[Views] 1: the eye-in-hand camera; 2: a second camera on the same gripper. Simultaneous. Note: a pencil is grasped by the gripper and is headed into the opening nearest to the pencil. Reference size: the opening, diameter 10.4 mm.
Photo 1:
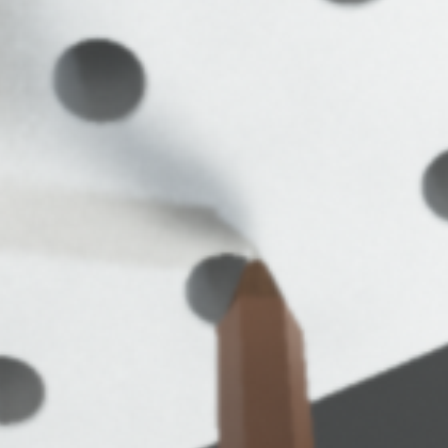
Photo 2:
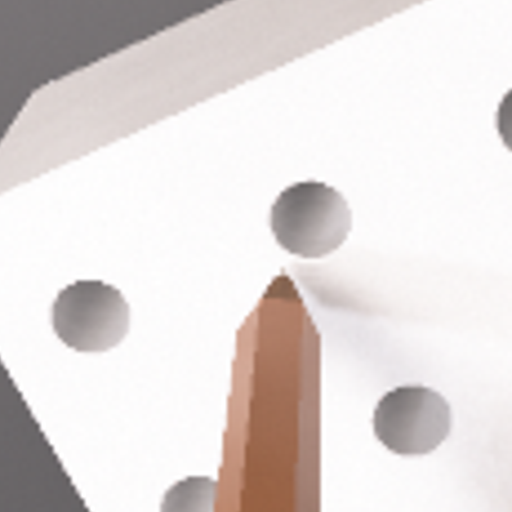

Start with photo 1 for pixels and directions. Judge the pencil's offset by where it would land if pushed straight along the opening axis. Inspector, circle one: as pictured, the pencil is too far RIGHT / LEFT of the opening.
Right
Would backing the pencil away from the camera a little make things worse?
No
